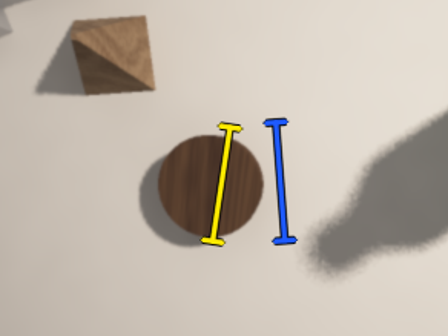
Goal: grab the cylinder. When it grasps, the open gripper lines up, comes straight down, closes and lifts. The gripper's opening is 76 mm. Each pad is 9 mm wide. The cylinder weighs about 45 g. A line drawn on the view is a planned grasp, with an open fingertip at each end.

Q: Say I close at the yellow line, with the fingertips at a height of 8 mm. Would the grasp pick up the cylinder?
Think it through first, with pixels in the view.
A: Open fingertips: [212, 241] and [230, 127]
Way in: clear.
The fingers overlap it by 16 mm from their tips.
Width at the pads: 63 mm
Once gripped, the pads press on it head-on.
Weight: about 45 g
Center of mass: [213, 185], 5 mm horizontally from the middle of where it's gripped
The pads can hold that.
Answer: Yes.
